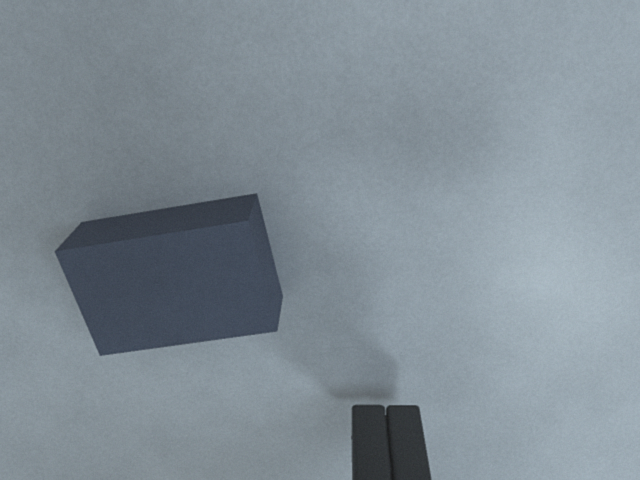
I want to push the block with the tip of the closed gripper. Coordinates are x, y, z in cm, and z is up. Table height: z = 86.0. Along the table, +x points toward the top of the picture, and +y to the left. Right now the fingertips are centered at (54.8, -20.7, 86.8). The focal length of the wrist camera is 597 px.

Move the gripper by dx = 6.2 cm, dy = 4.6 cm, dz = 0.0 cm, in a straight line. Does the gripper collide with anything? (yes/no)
yes

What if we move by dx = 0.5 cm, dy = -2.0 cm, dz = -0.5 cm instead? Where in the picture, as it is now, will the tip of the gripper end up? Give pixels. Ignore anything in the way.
(470, 388)
